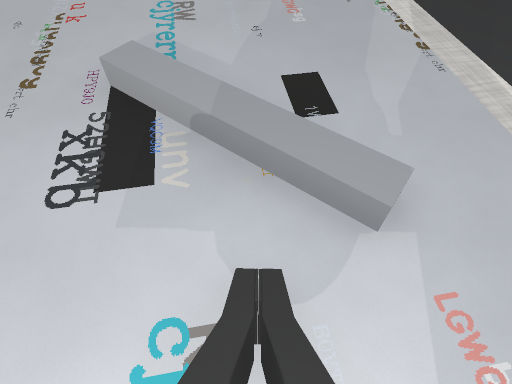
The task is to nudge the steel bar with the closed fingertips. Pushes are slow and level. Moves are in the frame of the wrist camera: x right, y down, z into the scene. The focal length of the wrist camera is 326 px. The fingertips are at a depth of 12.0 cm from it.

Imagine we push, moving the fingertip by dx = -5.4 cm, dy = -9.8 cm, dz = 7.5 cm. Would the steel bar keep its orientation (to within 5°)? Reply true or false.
false

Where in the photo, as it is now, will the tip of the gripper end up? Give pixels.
[167, 87]

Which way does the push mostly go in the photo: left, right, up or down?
up

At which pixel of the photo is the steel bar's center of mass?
[232, 118]

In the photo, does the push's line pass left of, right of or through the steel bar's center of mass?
Left of it

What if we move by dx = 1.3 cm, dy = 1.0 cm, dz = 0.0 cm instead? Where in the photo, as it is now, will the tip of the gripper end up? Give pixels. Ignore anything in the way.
[294, 317]
